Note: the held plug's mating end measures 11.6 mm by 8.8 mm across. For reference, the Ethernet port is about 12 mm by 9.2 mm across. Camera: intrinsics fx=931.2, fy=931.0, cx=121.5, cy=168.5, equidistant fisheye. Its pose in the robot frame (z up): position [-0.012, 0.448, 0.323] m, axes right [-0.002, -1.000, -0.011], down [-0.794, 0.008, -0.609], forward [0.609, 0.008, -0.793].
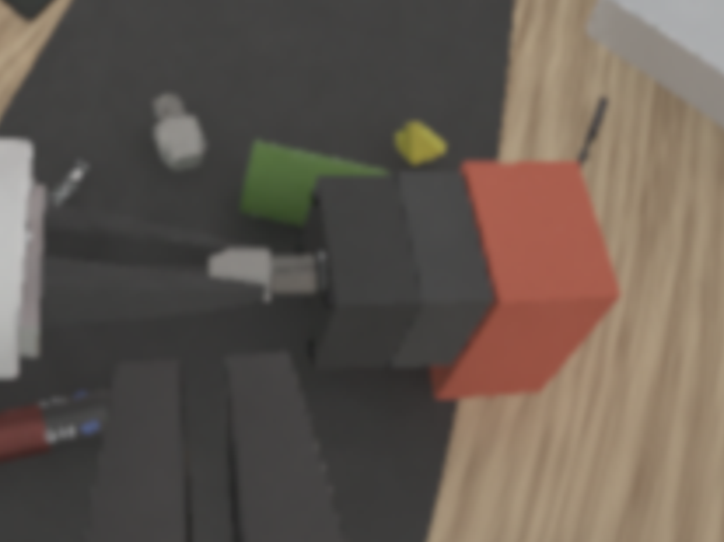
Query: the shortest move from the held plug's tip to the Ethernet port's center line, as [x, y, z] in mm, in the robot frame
[0.0, 0.0, 3.2]
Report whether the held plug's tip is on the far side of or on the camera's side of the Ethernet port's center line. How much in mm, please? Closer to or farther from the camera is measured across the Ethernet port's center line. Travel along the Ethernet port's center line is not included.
Can't tell exactly from this view: somewhere between 4.0 mm to the camera's side and 20.0 mm to the far side. I'd look again from closer, or from another side.
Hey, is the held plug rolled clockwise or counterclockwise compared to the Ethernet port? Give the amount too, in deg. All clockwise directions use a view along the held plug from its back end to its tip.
Can't tell exactly from this view: probably between 2.0 deg clockwise and 45.0 deg counterclockwise. A closer look or another angle would help.
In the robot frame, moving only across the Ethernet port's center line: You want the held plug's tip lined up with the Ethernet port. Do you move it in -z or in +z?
+z
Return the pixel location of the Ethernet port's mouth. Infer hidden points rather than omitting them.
(322, 268)
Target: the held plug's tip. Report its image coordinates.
(314, 273)
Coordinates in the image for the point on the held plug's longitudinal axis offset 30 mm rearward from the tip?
(225, 276)
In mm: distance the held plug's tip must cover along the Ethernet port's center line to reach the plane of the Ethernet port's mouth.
2.2 mm
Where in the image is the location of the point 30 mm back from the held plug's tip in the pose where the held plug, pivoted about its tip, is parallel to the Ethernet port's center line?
(225, 275)
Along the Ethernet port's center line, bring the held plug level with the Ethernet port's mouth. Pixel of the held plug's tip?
(320, 273)
